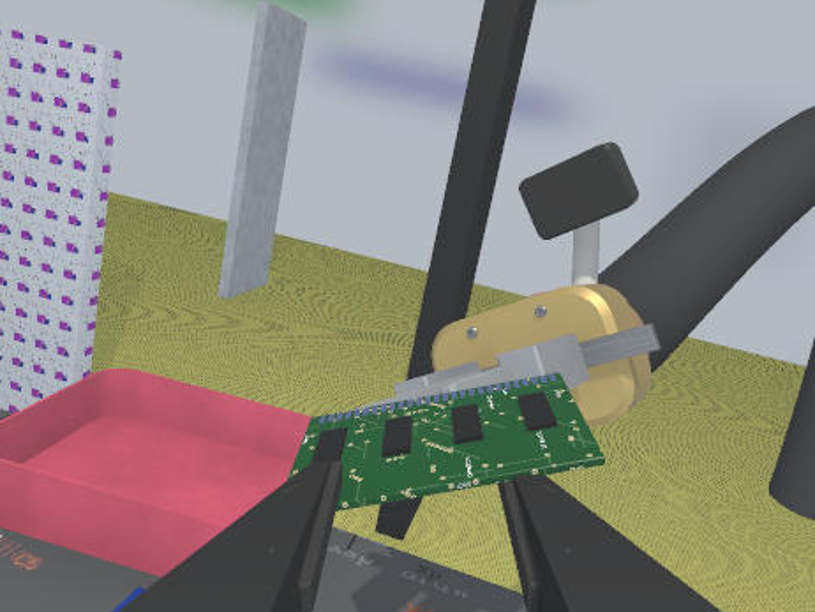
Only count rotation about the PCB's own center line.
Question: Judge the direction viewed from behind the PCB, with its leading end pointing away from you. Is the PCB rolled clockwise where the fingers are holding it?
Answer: no

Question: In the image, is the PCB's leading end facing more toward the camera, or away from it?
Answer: away

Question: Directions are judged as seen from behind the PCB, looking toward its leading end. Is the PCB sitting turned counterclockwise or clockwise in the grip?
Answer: counterclockwise
